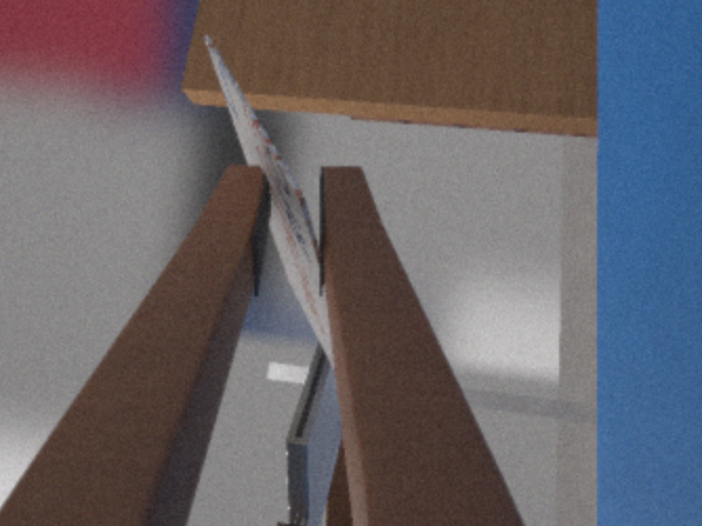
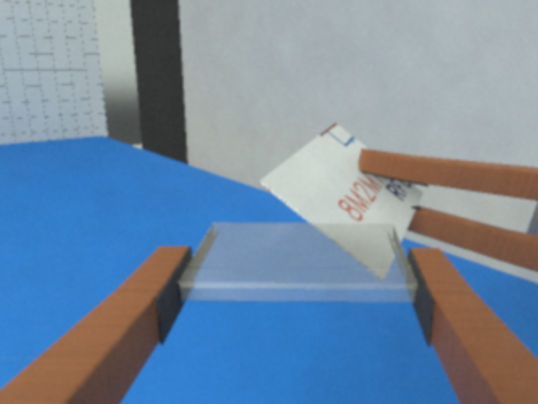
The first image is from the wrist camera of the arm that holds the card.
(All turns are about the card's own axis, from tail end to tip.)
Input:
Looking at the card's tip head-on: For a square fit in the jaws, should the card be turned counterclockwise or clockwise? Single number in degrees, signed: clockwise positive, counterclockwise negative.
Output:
-24
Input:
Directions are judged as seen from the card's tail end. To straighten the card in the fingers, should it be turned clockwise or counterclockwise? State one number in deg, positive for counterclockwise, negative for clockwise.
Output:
-24
